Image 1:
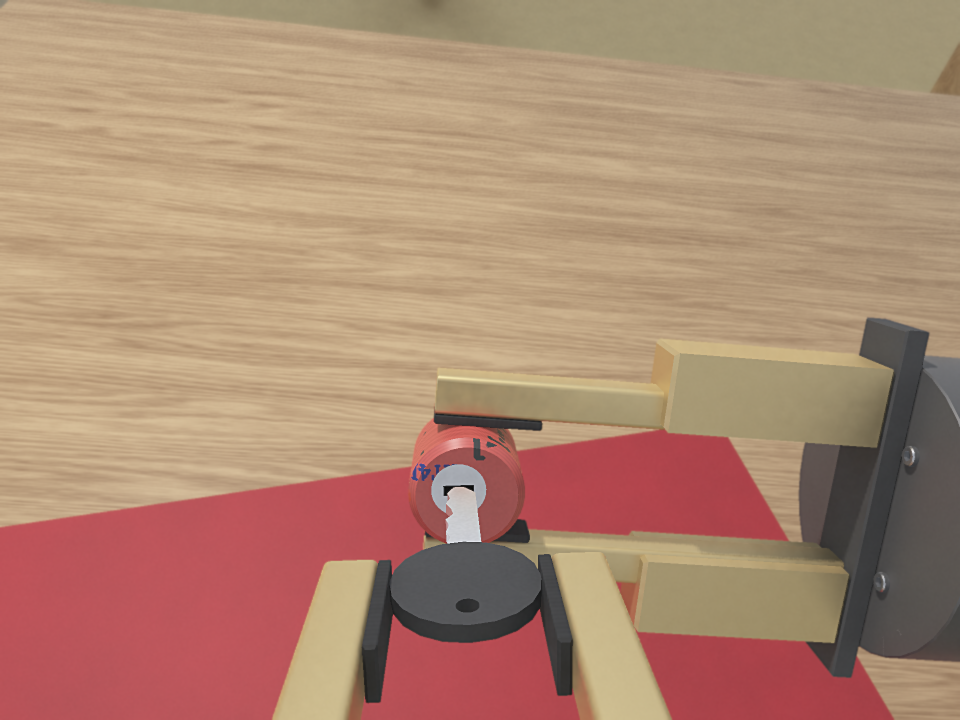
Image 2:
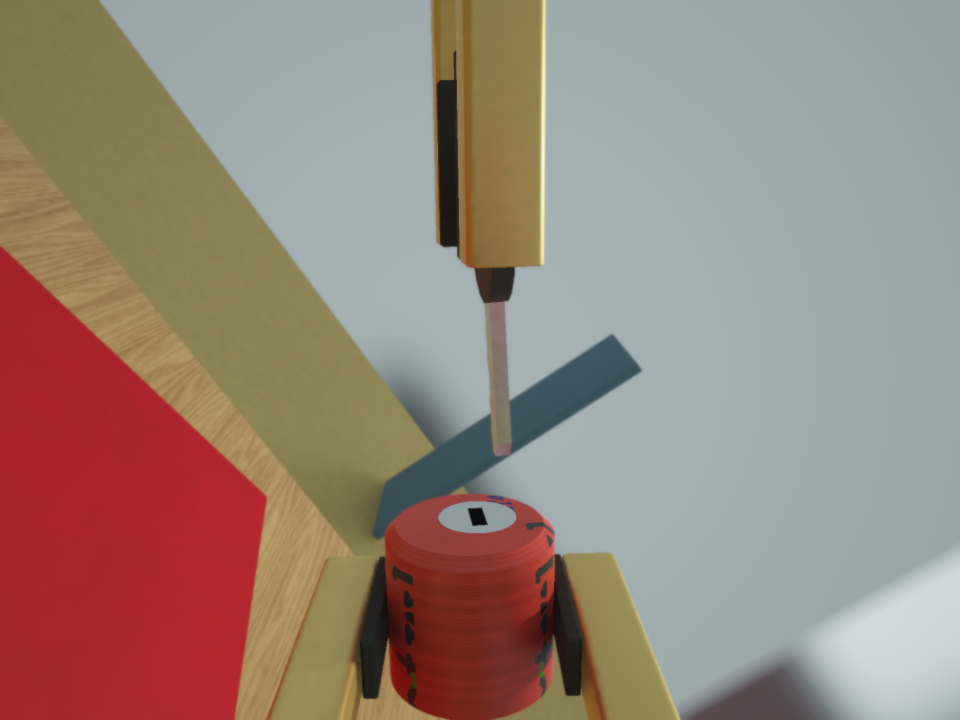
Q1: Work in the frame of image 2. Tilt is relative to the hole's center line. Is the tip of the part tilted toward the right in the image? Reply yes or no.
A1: yes
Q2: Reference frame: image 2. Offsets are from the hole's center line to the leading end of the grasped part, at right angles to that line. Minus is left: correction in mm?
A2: -4.2 mm
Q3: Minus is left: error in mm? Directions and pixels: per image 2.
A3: 4.2 mm
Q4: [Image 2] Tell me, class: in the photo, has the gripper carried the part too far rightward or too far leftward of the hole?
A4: It has carried it too far rightward.
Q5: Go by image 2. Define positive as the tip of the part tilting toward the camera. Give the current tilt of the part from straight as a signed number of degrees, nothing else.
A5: -2
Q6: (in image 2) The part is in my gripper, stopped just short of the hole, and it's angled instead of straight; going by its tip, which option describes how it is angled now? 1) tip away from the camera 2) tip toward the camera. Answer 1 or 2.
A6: 1
